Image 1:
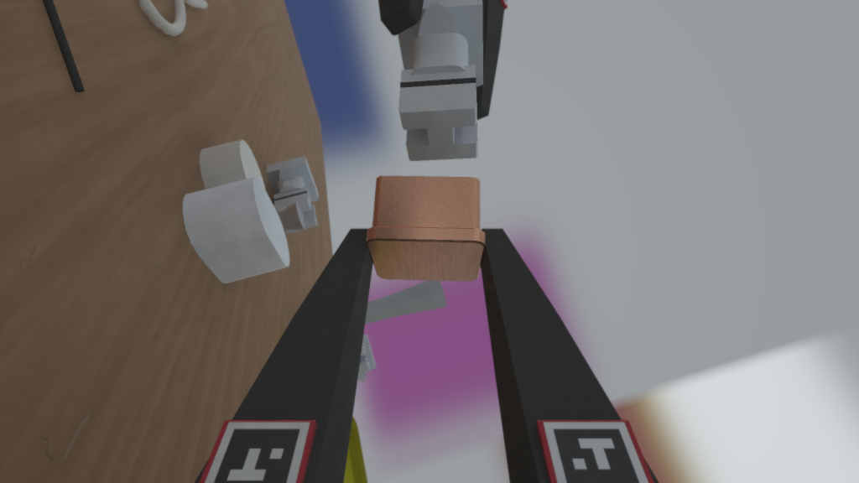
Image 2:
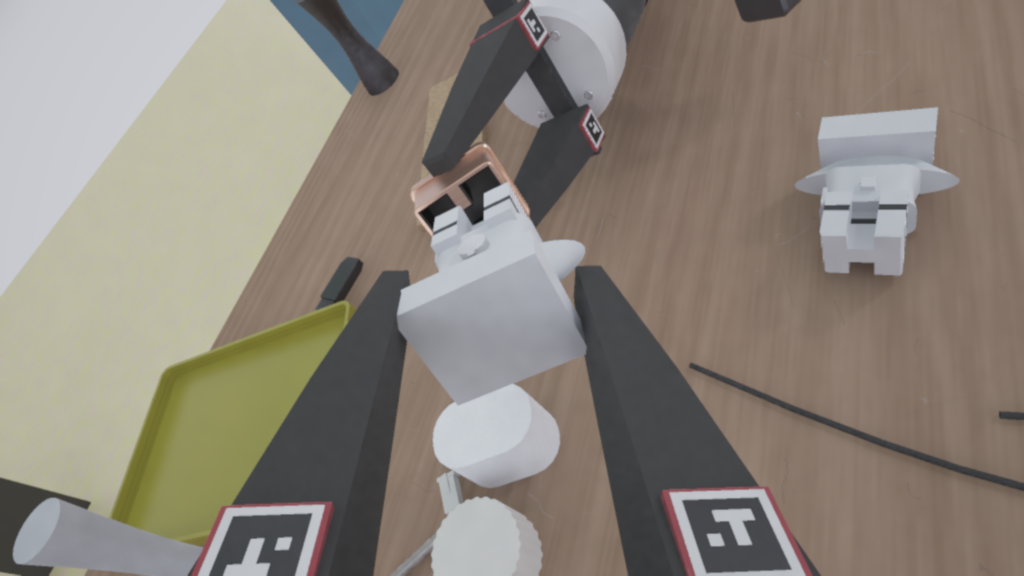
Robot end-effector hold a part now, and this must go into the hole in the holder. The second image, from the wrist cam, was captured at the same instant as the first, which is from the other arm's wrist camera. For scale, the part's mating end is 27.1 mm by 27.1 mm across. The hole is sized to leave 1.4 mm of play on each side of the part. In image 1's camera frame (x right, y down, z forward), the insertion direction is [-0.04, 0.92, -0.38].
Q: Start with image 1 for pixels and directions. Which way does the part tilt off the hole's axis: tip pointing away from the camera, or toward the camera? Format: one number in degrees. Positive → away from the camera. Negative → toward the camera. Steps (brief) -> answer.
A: Tip at [440, 136]
50 mm back along its center line: [441, 46]
If it were straight, that would be at [443, 33]
The difference has a component of 12.4 px away from the camera
At about 1.88 px/mm, that's 12.4 / 1.88 = 6.6 mm
Its rear end leans asin(6.6 / 50) = 8° that way, so its tip points toward the camera
Final answer: -8
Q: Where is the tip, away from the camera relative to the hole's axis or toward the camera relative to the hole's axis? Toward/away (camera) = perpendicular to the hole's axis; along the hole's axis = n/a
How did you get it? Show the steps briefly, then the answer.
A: Image 1: tip at [440, 136], hole at [428, 200]
Image 2: tip at [490, 230], hole at [476, 222]
Let g be the gap along the axis, d the offset away from image 1's camera, and s the offset to the right in image 1
s ≈ 3.4 mm
In image 1 it looks 23.6 mm out along the axis: 0.88 g - 0.47 d + 0.01 s = 23.6
In image 2 it looks 4.0 mm across the axis (right is positive): -0.93 d - 0.37 s = 4.0
Solving: g = 23.8 mm, d = -5.7 mm
Final answer: Toward
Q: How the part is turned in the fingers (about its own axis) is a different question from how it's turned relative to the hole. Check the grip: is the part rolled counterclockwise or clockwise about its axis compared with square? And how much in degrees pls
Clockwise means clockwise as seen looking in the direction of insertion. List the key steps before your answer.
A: Across its tip, its midline runs from [405, 138] to [475, 134]
Square in the fingers, that would run from [411, 148] to [471, 123]
So it's rolled about 26° counterclockwise
Final answer: Counterclockwise, 26°
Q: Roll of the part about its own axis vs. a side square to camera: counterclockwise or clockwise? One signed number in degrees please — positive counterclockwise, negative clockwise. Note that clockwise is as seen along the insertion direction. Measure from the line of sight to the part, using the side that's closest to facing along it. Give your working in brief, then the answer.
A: Across its tip, its midline runs from [405, 138] to [475, 134]
Square to the camera, that would run from [405, 136] to [475, 137]
So it's rolled about 5° clockwise
Final answer: -5
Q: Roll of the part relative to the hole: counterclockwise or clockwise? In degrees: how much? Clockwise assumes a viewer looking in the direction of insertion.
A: Clockwise, 5°
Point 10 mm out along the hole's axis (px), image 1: [429, 176]
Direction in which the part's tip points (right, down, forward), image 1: [-0.03, 0.87, -0.50]
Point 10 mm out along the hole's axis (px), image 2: [478, 232]
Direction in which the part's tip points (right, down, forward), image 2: [-0.04, -0.55, 0.83]
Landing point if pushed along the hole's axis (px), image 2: [483, 206]
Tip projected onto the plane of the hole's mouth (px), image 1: [438, 193]
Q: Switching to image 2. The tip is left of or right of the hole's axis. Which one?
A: Right
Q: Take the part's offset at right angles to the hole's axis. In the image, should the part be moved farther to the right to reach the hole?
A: No
